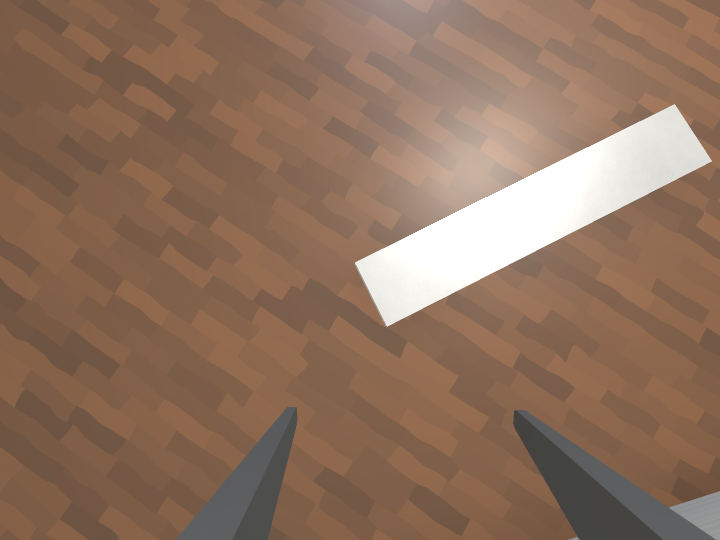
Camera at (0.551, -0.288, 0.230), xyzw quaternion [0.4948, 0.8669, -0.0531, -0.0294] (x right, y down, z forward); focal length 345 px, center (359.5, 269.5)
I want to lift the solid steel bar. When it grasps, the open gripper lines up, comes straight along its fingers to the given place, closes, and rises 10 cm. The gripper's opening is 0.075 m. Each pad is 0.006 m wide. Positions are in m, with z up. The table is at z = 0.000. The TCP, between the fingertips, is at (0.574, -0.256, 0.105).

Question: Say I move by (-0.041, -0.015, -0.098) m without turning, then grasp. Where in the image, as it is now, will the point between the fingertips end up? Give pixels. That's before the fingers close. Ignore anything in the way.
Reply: (397, 300)

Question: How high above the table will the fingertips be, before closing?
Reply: 0.006 m

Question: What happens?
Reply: It slips out as the fingers close.

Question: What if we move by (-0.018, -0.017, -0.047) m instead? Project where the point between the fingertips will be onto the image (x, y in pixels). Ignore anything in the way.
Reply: (380, 336)

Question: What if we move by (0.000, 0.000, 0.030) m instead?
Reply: (419, 449)
